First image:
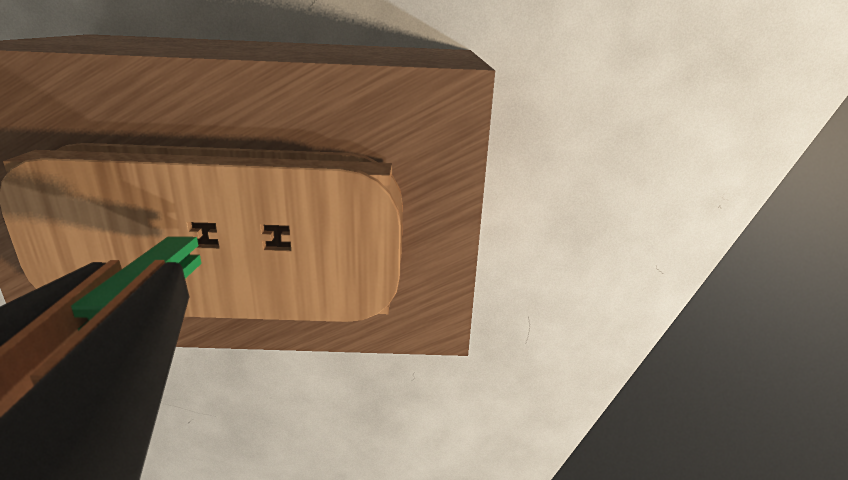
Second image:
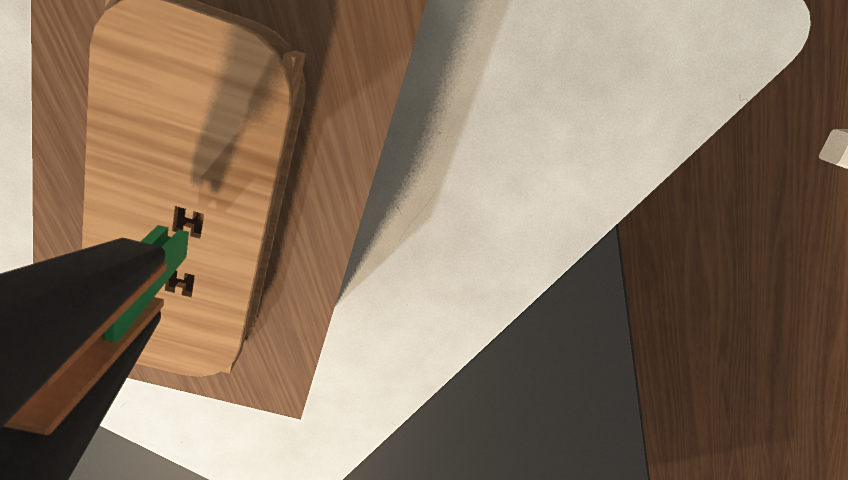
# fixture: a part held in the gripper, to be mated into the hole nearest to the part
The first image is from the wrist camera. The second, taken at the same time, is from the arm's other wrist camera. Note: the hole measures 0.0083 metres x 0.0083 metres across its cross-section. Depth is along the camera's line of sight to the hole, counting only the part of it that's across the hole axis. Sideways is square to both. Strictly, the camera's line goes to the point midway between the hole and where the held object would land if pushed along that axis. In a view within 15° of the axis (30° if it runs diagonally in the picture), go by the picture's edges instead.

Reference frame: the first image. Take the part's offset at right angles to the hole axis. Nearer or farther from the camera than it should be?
nearer
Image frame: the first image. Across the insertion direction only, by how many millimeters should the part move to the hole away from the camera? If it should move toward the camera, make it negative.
+0.8 mm
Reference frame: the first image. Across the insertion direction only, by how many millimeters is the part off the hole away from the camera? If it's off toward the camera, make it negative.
-0.8 mm
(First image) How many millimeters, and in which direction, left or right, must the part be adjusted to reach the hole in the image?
0.7 mm, right
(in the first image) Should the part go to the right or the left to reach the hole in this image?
The right
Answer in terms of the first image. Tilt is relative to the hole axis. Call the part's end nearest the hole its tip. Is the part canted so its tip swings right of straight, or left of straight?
Right
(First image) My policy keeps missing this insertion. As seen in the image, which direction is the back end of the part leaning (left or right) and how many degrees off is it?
Left, 3 degrees
